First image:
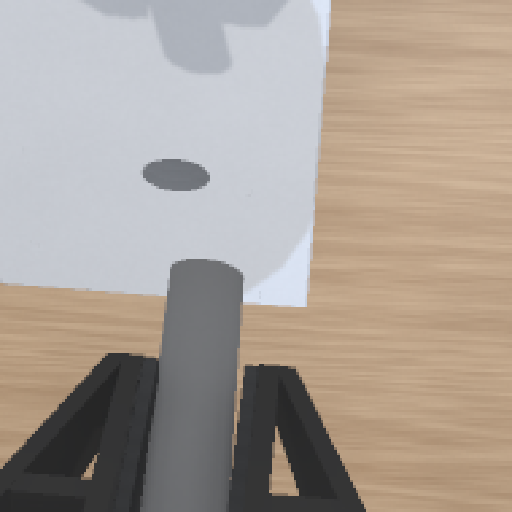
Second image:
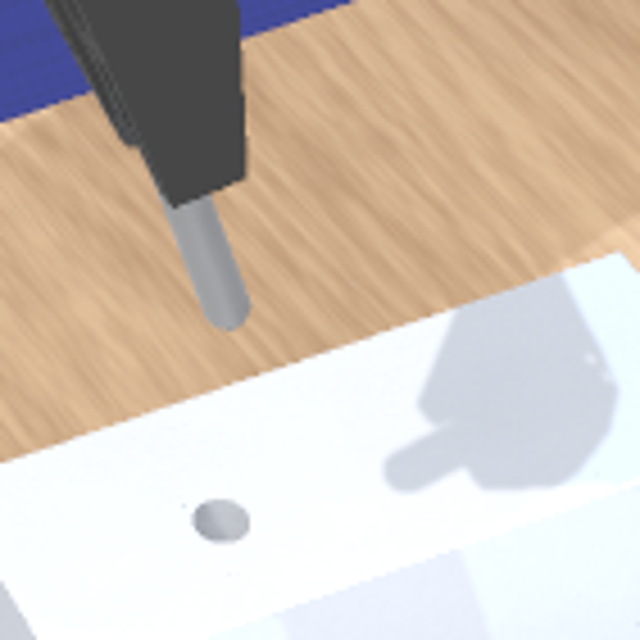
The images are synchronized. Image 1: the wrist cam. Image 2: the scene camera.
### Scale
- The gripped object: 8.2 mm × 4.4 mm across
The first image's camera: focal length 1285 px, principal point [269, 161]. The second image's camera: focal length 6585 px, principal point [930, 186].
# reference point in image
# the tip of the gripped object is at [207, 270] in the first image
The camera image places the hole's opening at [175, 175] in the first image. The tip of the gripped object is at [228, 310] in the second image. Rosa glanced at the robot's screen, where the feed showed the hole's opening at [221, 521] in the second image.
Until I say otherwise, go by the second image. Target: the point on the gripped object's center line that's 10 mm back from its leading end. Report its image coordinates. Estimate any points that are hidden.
[194, 220]
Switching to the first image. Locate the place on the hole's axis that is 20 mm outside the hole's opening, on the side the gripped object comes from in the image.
[154, 270]
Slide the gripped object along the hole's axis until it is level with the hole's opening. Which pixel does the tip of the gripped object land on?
[227, 153]
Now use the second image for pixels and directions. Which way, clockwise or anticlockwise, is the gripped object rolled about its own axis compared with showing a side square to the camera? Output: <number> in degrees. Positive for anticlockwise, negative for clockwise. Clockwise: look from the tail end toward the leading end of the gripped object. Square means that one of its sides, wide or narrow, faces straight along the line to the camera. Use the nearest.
0
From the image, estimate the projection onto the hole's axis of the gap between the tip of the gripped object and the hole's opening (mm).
24
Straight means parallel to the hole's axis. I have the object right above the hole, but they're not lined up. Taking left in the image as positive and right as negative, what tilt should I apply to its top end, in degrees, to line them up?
-6°
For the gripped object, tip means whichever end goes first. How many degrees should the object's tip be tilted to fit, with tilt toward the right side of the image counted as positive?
-6°
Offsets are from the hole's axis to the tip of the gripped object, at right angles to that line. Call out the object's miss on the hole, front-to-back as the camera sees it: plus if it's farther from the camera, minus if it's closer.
-6 mm
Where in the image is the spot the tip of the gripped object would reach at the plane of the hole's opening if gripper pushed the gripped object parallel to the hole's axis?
[283, 537]
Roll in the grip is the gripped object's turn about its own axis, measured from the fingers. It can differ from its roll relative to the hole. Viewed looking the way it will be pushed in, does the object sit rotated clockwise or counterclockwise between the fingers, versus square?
clockwise
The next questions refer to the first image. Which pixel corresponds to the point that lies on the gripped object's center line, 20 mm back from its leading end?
[194, 411]
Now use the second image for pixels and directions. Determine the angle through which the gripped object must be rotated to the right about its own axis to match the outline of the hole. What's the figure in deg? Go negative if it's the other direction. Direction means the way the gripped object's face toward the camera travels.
7
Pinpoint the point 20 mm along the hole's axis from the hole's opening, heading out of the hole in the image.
[175, 335]
